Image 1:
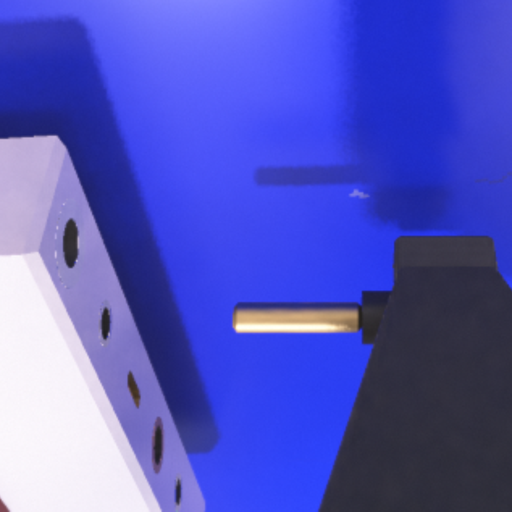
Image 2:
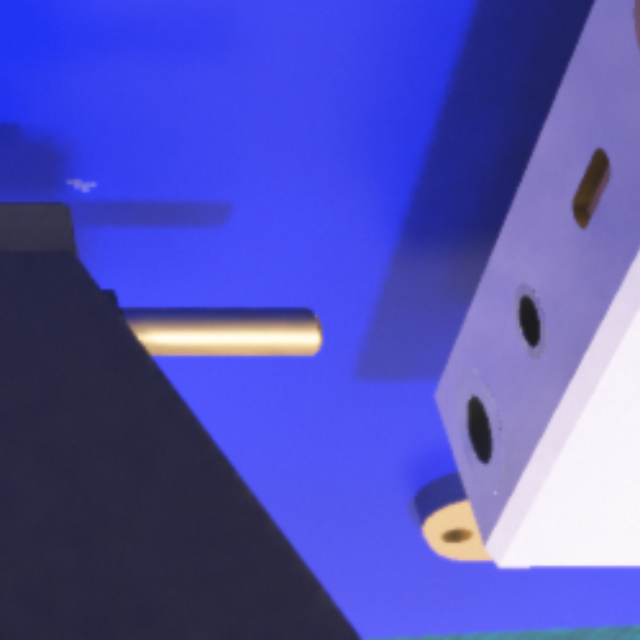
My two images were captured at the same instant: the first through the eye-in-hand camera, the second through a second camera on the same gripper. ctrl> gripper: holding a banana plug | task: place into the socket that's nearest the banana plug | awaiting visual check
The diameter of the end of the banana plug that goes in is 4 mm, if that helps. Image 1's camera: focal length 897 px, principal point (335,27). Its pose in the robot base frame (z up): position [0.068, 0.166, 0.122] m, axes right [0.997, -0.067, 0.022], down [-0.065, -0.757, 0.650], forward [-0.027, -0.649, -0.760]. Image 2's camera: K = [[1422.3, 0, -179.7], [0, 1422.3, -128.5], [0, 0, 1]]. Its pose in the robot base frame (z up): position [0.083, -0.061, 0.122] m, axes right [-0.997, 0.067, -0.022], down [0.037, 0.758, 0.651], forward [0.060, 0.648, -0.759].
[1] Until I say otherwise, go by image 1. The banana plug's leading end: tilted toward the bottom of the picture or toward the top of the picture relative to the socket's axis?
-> Up
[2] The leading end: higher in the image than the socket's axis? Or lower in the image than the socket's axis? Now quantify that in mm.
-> 0 mm
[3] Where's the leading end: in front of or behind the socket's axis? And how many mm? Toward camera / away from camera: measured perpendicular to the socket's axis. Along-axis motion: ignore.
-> In front, 1 mm
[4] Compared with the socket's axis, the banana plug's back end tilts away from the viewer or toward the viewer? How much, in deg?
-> Away, 3 degrees
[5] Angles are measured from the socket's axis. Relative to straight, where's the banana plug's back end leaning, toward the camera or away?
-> It's leaning away from the camera.
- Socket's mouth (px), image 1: (105,323)
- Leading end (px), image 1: (233,317)
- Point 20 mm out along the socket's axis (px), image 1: (245,315)
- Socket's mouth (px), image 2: (529,321)
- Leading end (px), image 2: (317,331)
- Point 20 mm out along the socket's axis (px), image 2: (298,325)
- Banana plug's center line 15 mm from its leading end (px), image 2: (148,331)
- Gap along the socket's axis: 18 mm
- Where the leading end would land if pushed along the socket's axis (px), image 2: (530,327)
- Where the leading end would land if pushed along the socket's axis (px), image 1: (104,324)
